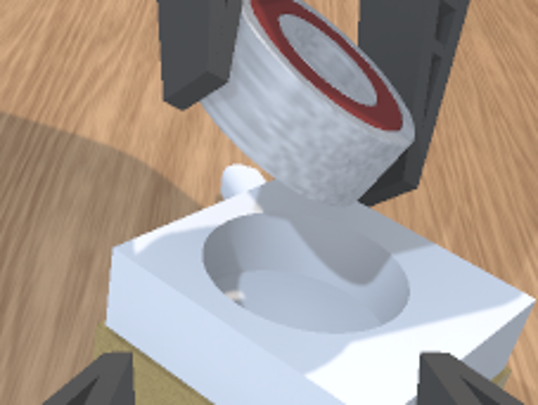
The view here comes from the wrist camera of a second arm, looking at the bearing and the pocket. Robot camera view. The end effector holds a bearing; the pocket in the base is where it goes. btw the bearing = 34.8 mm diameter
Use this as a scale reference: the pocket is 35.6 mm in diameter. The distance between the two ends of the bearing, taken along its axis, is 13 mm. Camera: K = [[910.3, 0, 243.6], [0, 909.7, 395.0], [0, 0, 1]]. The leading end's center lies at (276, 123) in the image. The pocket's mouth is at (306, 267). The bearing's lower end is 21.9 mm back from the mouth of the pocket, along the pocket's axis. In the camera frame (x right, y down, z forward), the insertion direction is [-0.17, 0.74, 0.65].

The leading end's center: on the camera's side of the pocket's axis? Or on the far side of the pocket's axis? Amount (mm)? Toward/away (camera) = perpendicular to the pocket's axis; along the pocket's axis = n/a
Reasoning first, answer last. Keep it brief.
Leading end at (276, 123), pocket at (306, 267)
Gap along the axis ≈ 21.9 mm
Pushed straight in, it lands at (251, 243)
Its miss has a component of 11.6 px away from the camera
Scale that way ≈ 3.11 px/mm
Offset = 11.6 / 3.11 = 3.7 mm
Final answer: 3.7 mm to the far side
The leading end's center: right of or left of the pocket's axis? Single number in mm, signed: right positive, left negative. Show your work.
Leading end at (276, 123), pocket at (306, 267)
Gap along the axis ≈ 21.9 mm
Pushed straight in, it lands at (251, 243)
Its miss has a component of 59.3 px left
Scale that way ≈ 5.88 px/mm
Offset = 59.3 / 5.88 = 10.1 mm
Final answer: -10.1
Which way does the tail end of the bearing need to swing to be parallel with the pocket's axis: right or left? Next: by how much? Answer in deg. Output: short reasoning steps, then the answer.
Leading end at (276, 123)
10 mm back along its center line: (317, 73)
If it were straight, that would be at (289, 60)
The difference has a component of 30.1 px right
At about 6.7 px/mm, that's 30.1 / 6.7 = 4.5 mm
Its tail end leans asin(4.5 / 10) = 27° that way, so its leading end points left
Final answer: 27 degrees left
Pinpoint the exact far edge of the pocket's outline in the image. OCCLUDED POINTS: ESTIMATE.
(316, 216)
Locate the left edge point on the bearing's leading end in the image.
(186, 51)
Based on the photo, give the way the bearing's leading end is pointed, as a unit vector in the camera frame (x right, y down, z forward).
[-0.60, 0.58, 0.55]
